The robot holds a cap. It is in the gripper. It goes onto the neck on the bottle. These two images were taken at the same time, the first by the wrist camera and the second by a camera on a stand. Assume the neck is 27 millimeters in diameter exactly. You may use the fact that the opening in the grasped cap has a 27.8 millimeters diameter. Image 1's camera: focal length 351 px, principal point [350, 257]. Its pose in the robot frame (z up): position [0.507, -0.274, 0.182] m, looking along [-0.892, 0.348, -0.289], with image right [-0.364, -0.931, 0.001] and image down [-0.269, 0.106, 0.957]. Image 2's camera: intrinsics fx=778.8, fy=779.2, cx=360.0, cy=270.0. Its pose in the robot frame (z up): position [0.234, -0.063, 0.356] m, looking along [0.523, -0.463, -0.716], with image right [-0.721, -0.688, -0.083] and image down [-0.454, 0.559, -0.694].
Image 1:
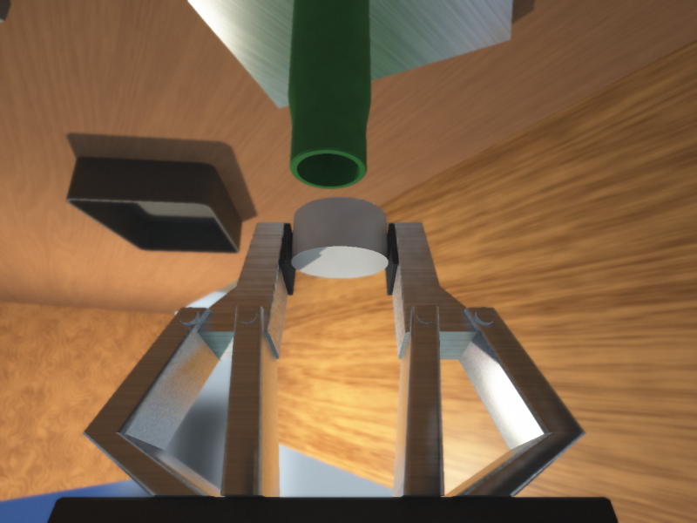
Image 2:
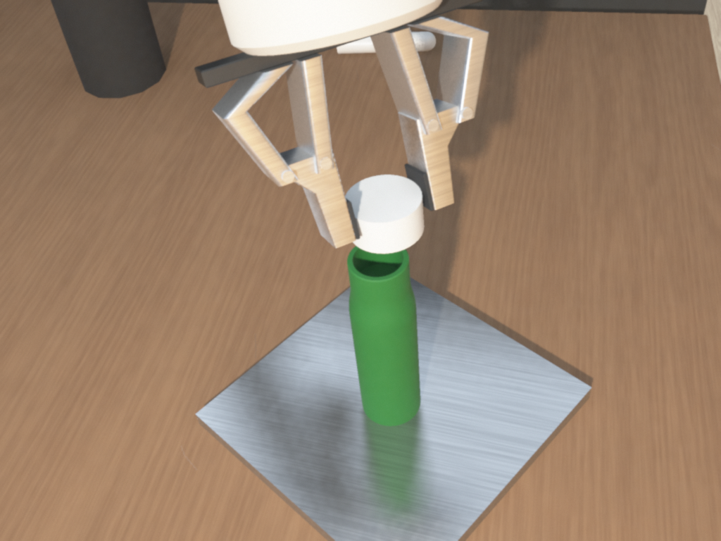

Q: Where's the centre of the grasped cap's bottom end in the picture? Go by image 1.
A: [340, 219]

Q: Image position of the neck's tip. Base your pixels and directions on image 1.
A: [328, 171]

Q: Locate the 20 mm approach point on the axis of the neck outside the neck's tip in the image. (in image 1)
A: [327, 224]

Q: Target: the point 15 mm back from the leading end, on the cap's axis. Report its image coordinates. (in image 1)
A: [340, 261]

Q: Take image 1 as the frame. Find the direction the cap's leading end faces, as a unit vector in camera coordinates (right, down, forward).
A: [0.00, -0.94, 0.34]

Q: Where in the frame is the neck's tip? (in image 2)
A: [377, 258]

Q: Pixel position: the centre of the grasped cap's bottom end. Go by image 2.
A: [386, 228]

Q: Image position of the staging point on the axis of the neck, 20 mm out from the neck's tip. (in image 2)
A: [374, 224]

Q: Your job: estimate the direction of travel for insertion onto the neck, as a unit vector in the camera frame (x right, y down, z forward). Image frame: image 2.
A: [0.08, 0.69, 0.72]

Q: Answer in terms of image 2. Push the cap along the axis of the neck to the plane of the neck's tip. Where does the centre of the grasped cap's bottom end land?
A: [388, 258]

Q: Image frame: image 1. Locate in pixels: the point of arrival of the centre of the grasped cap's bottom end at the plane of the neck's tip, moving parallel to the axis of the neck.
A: [340, 174]

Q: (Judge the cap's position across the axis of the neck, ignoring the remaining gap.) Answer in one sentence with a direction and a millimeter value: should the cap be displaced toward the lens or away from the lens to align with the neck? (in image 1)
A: It should be displaced 1.9 mm toward the lens.

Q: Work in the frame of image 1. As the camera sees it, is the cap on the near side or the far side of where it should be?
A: the far side

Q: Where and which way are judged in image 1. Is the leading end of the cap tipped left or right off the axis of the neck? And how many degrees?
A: 0°

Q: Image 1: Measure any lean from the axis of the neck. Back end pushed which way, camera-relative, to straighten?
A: Away from the camera.
